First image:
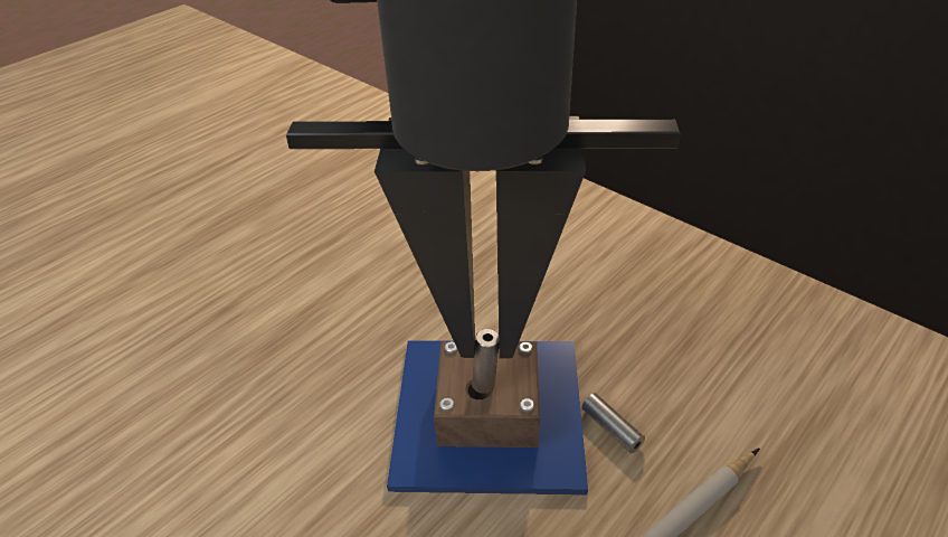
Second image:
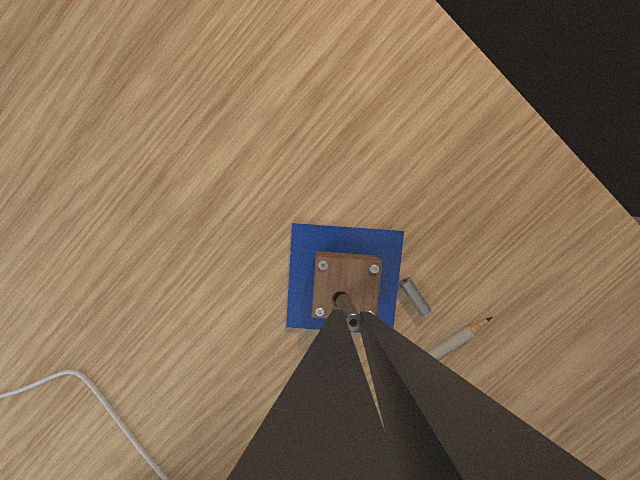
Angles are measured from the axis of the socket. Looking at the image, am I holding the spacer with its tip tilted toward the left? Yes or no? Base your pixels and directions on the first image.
Yes

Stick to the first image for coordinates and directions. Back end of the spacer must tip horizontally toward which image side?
Left

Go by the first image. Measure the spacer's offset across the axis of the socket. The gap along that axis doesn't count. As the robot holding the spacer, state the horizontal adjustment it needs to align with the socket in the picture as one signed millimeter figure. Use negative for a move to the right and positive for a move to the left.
+2 mm
